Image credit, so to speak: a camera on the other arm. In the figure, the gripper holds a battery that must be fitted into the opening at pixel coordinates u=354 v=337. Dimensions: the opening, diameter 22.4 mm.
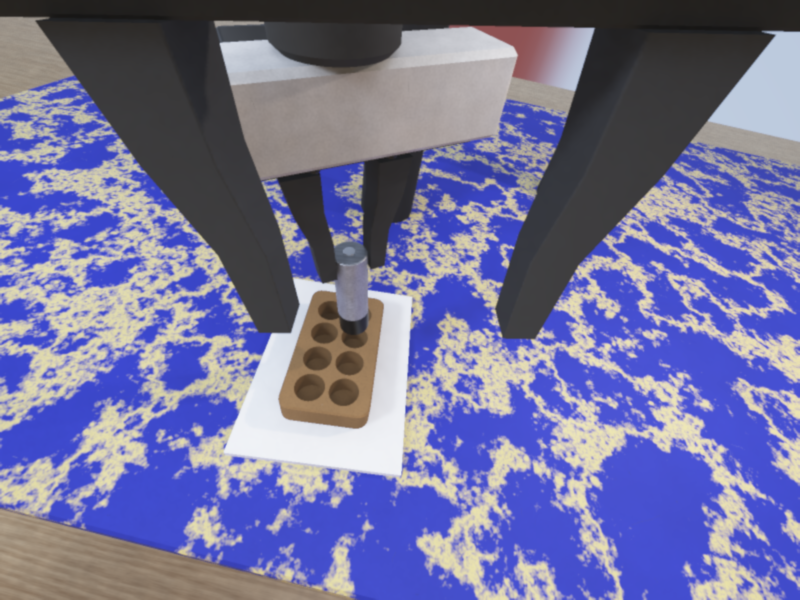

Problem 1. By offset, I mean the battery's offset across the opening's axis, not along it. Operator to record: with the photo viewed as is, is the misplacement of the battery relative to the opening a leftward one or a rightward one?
Leftward

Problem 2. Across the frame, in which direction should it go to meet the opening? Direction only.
right

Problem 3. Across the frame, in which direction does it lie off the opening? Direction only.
left

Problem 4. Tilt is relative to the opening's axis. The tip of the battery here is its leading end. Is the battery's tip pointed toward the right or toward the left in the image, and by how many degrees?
Toward the right, 5°

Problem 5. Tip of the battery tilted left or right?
Right

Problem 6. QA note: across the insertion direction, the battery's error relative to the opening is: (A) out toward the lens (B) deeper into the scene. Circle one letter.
A

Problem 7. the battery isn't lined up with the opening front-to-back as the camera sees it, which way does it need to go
back, away from the camera

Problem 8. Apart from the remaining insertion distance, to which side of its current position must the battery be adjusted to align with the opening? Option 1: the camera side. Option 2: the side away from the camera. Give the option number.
2

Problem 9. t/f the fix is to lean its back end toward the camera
false

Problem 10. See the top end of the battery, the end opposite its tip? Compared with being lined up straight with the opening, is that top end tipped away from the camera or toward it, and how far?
Toward the camera, 3 degrees.
